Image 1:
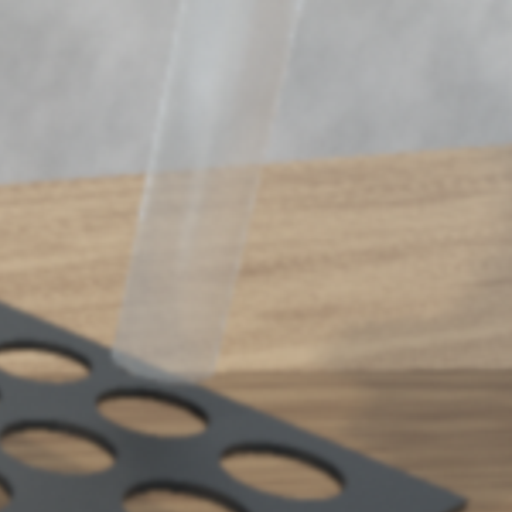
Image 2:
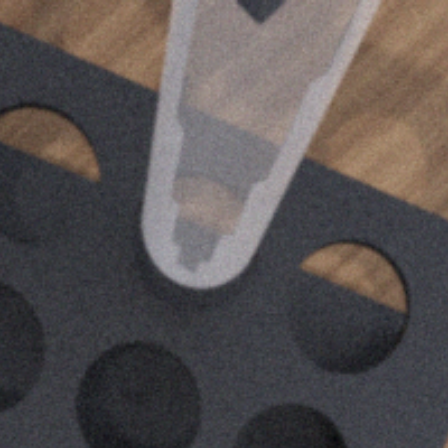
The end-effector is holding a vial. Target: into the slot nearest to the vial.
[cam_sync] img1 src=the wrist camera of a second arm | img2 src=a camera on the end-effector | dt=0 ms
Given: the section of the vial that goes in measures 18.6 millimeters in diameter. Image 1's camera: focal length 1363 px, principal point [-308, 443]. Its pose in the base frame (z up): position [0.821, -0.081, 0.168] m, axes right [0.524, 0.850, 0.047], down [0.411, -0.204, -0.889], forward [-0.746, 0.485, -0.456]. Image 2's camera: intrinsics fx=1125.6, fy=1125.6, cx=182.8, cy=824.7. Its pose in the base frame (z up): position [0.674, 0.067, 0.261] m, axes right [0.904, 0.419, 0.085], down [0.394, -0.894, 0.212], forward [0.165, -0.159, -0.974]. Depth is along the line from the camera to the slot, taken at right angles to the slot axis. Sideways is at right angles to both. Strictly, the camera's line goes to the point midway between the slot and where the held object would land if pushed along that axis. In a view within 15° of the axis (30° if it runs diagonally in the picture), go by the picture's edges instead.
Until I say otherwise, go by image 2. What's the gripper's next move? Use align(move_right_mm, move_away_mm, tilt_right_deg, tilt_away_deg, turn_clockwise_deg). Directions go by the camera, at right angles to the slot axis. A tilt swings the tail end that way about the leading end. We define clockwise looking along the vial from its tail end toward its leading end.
align(0.0, 0.1, 0, 0, 0)
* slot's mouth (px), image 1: [152, 410]
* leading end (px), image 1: [161, 366]
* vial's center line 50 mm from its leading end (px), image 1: [218, 104]
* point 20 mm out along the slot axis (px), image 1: [173, 314]
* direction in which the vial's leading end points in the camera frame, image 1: [-0.04, 0.89, 0.46]
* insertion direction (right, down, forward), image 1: [-0.05, 0.89, 0.46]
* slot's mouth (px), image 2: [194, 242]
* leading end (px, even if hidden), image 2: [200, 226]
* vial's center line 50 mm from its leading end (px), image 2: [241, 95]
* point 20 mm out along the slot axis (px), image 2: [207, 203]
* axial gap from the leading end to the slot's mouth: 9.3 mm
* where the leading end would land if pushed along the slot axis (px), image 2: [194, 243]
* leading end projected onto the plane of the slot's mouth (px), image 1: [151, 410]
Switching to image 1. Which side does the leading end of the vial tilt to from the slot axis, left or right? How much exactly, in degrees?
right, 0.3°
